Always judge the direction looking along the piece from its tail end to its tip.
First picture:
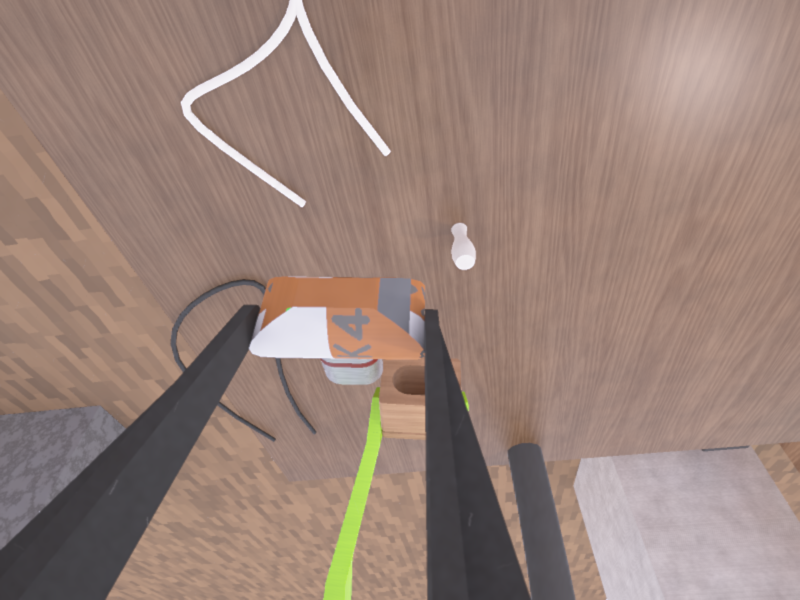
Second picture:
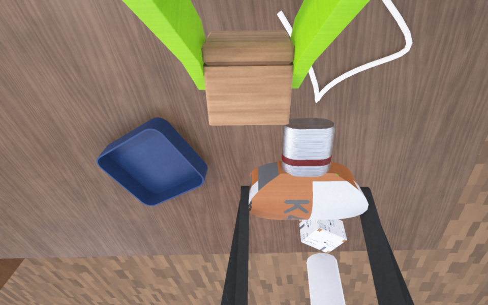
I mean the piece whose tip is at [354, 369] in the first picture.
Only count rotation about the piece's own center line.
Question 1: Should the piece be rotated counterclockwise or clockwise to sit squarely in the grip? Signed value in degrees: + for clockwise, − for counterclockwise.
0
